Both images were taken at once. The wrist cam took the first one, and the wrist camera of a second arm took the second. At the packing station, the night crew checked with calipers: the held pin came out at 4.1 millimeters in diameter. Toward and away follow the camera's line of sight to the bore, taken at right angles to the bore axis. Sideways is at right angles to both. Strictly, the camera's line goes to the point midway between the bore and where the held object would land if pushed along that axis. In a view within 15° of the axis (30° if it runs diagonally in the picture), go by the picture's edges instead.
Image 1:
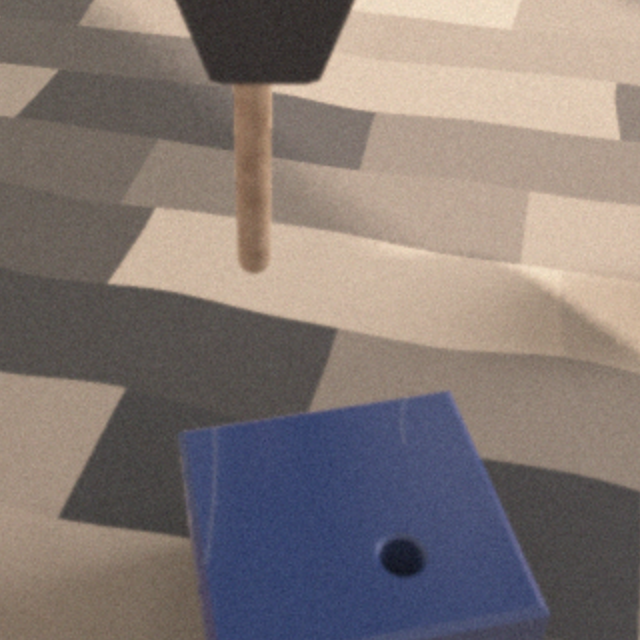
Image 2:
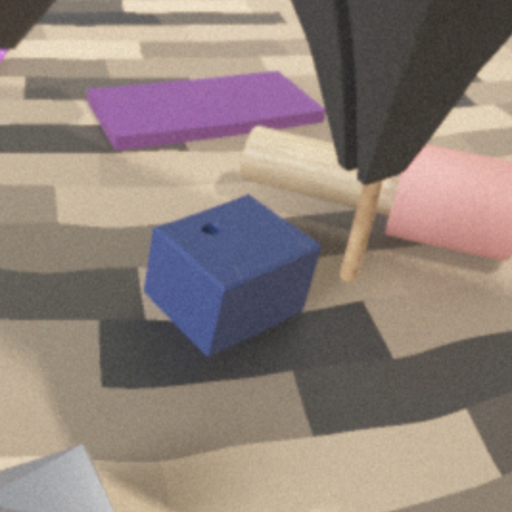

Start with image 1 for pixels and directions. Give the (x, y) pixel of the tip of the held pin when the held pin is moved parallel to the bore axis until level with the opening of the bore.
(255, 305)
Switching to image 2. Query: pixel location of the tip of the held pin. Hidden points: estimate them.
(347, 279)
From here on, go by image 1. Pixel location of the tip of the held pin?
(254, 269)
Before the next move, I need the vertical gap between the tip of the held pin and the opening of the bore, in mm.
6.0 mm
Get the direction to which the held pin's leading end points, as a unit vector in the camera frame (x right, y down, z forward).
[0.00, 0.78, 0.63]
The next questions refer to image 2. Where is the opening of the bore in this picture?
(211, 228)
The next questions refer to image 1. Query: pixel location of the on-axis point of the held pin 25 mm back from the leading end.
(252, 92)
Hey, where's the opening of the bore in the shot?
(401, 555)
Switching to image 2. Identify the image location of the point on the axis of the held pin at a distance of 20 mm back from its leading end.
(367, 204)
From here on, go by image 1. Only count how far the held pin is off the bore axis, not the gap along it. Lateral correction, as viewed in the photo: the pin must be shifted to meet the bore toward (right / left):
Right
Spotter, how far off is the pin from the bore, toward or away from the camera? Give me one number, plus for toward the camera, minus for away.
-35.4 mm
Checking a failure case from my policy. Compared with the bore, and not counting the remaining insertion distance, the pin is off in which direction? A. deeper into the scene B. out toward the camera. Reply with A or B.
A
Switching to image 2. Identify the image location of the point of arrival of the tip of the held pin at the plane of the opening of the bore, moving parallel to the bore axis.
(340, 300)
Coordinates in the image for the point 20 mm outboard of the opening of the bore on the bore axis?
(222, 160)
